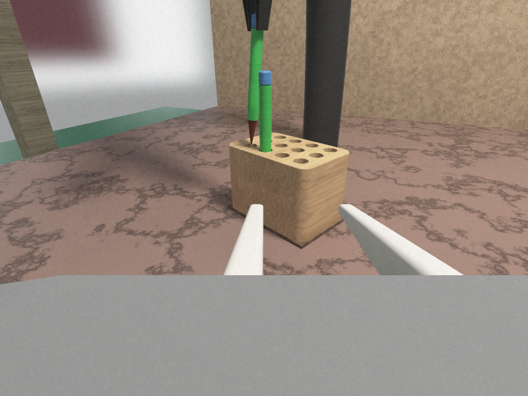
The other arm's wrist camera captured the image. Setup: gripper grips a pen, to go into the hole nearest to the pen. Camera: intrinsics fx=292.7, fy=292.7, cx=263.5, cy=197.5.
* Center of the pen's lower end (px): x=251, y=143
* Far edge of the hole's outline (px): x=250, y=143
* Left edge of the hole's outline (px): x=243, y=145
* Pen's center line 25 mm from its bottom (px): x=252, y=117
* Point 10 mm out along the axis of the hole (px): x=250, y=135
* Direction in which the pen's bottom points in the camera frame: [-0.07, 0.92, 0.39]

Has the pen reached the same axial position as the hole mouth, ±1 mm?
Yes
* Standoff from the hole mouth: 0.2 mm
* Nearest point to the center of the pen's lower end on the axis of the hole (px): x=250, y=145
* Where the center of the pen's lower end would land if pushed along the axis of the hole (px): x=251, y=144

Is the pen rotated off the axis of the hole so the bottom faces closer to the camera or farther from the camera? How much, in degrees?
3.8° closer

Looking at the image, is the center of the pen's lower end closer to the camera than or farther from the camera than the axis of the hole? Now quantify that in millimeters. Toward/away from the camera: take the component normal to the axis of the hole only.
Unclear from this view: somewhere between 4.0 mm closer and 10.0 mm farther. I'd look again from closer, or from another side.

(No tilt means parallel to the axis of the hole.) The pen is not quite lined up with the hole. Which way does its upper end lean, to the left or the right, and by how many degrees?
To the right, 4.6°
